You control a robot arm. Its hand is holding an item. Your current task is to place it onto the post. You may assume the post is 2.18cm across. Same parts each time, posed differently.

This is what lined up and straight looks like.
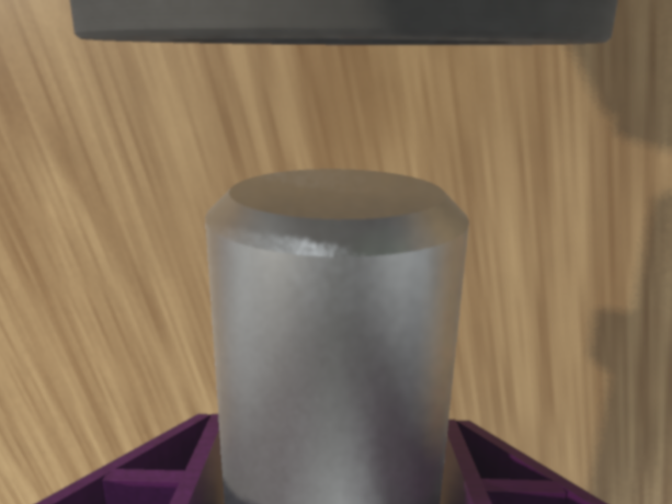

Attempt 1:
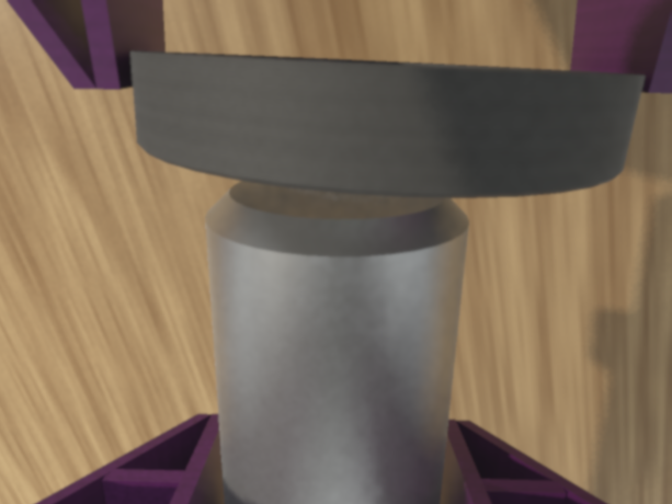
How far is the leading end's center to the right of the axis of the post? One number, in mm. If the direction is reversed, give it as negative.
2.9

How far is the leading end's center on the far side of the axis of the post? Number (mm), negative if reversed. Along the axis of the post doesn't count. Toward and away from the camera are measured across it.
1.3
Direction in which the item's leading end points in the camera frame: [-0.04, 0.94, 0.35]

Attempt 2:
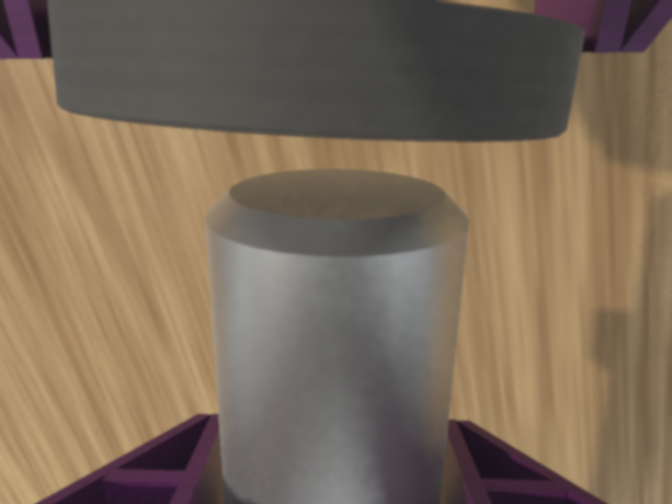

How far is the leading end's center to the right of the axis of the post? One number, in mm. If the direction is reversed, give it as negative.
-1.9

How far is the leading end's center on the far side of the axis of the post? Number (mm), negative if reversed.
0.1
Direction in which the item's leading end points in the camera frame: [-0.05, 0.95, 0.31]

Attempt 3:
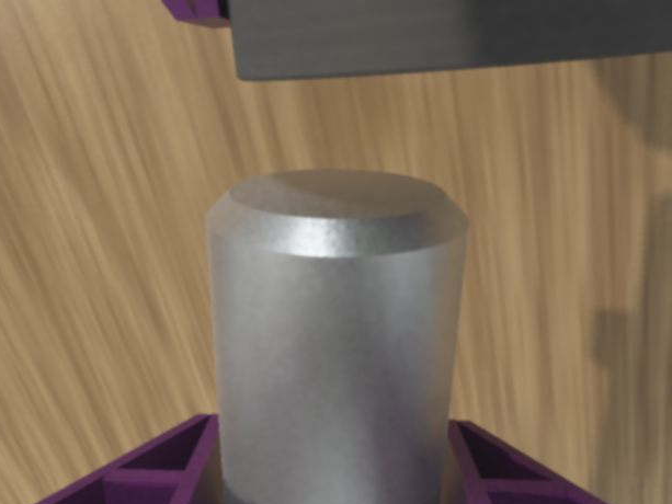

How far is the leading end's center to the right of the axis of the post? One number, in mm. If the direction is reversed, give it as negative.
9.6

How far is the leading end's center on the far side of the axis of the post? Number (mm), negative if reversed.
5.5
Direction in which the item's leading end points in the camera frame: [0.08, 0.94, 0.34]

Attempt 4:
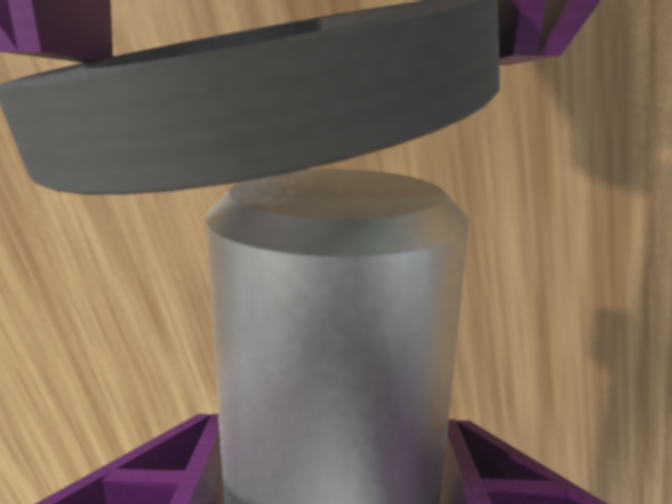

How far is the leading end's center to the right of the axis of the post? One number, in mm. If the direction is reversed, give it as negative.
-5.8

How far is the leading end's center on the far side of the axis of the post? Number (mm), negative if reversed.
2.4
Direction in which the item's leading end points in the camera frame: [0.16, 0.89, 0.42]

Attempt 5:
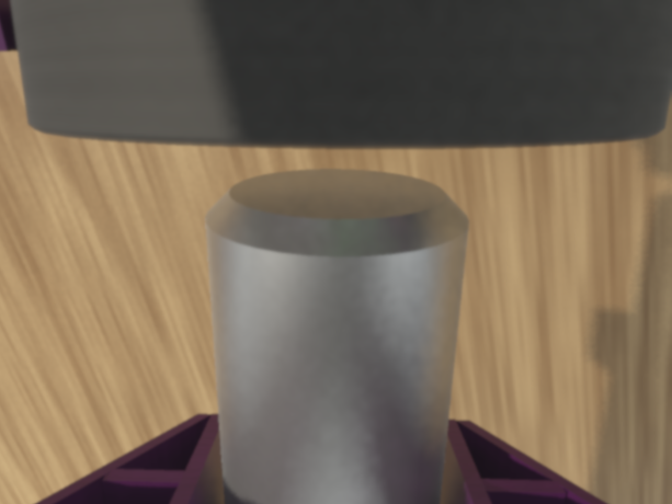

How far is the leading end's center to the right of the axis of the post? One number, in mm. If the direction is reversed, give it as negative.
0.2

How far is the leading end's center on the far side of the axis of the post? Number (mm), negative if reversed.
-7.5
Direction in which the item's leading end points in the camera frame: [-0.01, 0.96, 0.29]

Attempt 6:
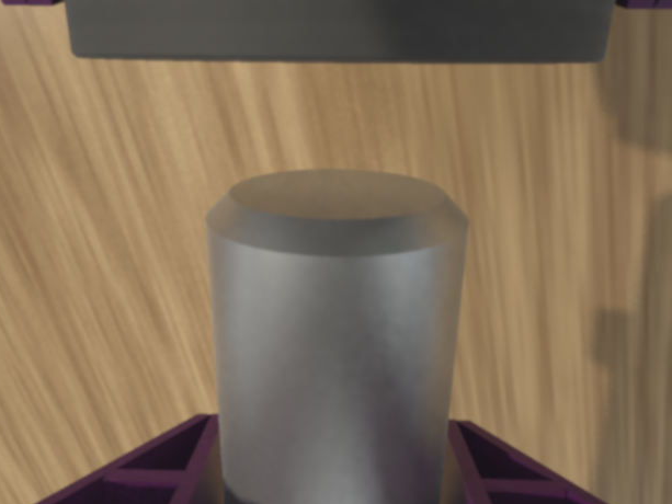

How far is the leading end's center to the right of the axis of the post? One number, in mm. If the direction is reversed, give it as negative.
-0.3

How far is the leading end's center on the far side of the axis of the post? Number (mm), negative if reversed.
-0.2
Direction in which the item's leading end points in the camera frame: [-0.01, 0.94, 0.35]

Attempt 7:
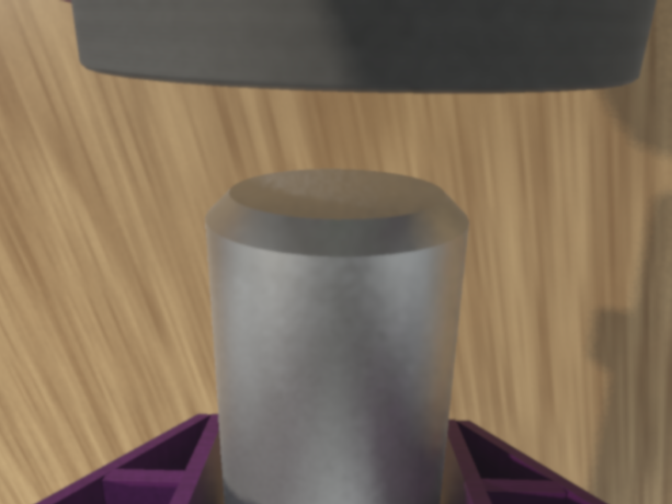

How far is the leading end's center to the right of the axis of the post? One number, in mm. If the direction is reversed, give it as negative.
1.1

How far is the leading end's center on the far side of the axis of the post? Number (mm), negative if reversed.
-2.2
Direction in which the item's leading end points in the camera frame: [-0.02, 0.92, 0.39]
